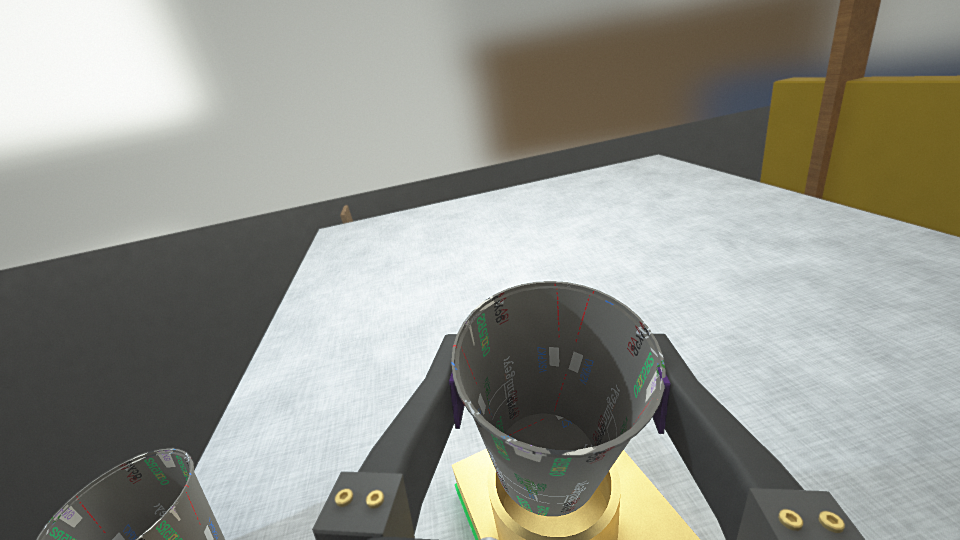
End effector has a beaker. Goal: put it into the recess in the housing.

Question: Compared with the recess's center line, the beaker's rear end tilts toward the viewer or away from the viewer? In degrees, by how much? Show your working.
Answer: Leading end at (546,459)
50 mm back along its center line: (550,409)
If it were straight, that would be at (540,391)
The difference has a component of 16.5 px toward the viewer
At about 1.77 px/mm, that's 16.5 / 1.77 = 9.3 mm
Its rear end leans asin(9.3 / 50) = 11° that way, so its leading end points away from the viewer
Answer: Toward, 11°
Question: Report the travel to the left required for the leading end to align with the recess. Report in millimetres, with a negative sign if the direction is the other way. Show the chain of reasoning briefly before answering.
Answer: Leading end at (546,459), recess at (551,476)
Gap along the axis ≈ 21.9 mm
Pushed straight in, it lands at (549,484)
Its miss has a component of 3.5 px to the left
Scale that way ≈ 1.84 px/mm
Offset = 3.5 / 1.84 = 1.9 mm
Answer: -1.9
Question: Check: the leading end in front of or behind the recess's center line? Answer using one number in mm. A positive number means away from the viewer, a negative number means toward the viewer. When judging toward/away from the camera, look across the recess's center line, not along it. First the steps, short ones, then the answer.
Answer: Leading end at (546,459), recess at (551,476)
Gap along the axis ≈ 21.9 mm
Pushed straight in, it lands at (549,484)
Its miss has a component of 8.6 px toward the viewer
Scale that way ≈ 1.74 px/mm
Offset = 8.6 / 1.74 = 4.9 mm
Answer: -4.9
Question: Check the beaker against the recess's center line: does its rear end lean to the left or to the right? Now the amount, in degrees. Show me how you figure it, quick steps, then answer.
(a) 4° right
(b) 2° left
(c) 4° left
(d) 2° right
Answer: Leading end at (546,459)
50 mm back along its center line: (550,409)
If it were straight, that would be at (540,391)
The difference has a component of 8.1 px to the right
At about 2.26 px/mm, that's 8.1 / 2.26 = 3.6 mm
Its rear end leans asin(3.6 / 50) = 4° that way, so its leading end points to the left
Answer: a
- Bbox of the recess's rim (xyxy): [495, 428, 611, 536]
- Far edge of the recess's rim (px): (547,428)
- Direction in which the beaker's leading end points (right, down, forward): [0.08, 0.75, 0.66]
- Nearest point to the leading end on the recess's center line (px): (549,451)
